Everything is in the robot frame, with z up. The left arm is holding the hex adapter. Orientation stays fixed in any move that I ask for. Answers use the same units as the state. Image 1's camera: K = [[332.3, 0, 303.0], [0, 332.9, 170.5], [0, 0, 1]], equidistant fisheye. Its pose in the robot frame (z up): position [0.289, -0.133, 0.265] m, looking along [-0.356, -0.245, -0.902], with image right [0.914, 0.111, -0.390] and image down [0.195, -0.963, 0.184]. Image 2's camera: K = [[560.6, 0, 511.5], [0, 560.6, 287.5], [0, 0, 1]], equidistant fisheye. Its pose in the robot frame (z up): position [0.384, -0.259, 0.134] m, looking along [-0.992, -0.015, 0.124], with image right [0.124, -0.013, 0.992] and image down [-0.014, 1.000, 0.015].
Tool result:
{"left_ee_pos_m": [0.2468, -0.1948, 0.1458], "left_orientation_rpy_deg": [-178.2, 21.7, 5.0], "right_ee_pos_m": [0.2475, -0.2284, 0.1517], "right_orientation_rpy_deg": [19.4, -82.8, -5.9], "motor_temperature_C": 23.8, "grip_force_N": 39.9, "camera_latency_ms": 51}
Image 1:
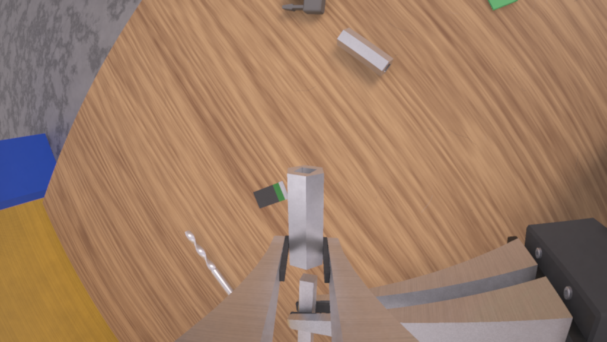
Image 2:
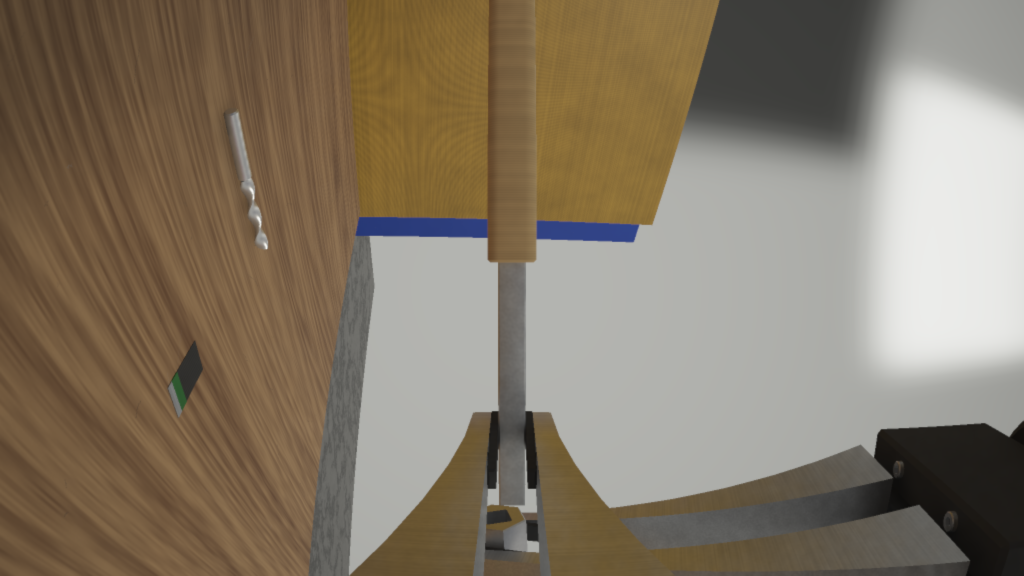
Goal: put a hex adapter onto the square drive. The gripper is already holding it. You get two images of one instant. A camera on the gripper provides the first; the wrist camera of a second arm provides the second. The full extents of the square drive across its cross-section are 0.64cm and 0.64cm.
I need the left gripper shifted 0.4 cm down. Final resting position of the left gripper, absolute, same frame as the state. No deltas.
[0.2468, -0.1948, 0.1418]

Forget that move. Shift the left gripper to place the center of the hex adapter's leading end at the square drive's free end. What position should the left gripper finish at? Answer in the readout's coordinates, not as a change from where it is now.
[0.2502, -0.2006, 0.1492]
